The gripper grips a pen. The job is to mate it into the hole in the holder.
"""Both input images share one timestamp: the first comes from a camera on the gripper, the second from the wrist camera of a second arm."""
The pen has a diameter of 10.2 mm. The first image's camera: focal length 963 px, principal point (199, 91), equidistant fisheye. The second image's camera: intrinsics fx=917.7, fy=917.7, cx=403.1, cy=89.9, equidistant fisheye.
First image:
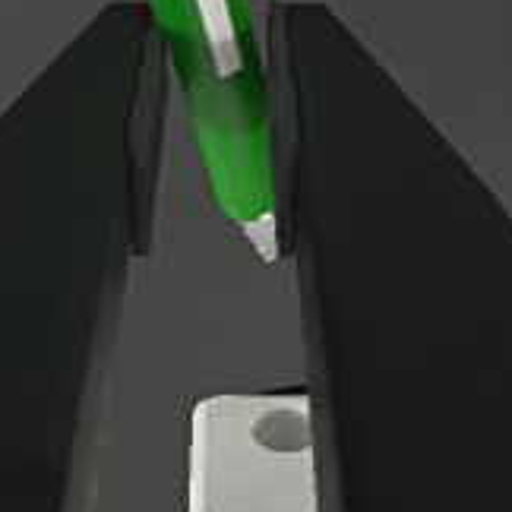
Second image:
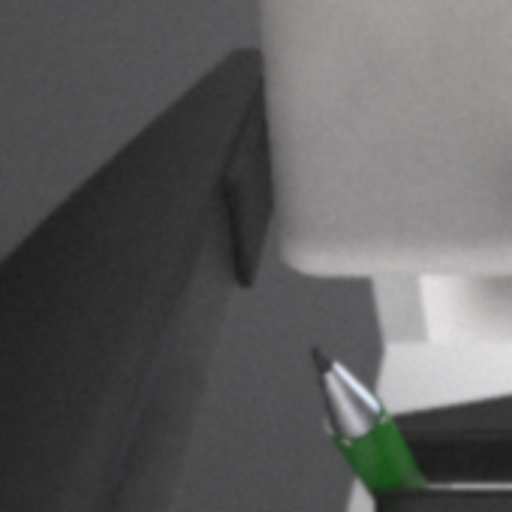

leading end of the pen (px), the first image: (276, 270)
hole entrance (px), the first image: (284, 426)
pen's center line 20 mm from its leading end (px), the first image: (252, 185)
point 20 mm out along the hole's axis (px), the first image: (291, 336)
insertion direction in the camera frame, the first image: [0.00, 0.89, 0.45]
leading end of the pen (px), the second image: (314, 348)
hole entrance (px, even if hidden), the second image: (362, 205)
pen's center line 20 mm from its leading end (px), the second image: (356, 420)
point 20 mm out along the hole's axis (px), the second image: (366, 325)
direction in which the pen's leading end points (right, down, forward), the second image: [-0.28, -0.78, -0.56]
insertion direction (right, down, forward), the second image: [0.00, -0.92, -0.39]
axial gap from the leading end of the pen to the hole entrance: 26.2 mm
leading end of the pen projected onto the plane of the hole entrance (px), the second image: (304, 196)
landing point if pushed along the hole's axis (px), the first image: (270, 392)
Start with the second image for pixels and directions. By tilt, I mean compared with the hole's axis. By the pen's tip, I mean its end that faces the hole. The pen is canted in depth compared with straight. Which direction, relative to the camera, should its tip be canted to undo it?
Away from the camera
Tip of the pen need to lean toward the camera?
No
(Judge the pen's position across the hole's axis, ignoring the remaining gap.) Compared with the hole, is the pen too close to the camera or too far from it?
Too far
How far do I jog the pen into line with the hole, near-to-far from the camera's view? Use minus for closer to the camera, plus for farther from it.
-3.0 mm
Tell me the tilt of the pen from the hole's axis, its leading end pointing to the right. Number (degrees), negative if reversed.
-17
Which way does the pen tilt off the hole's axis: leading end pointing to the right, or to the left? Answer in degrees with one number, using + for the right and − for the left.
-17
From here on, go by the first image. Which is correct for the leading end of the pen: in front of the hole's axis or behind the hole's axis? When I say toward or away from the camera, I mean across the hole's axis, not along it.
behind
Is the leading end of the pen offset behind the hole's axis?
yes
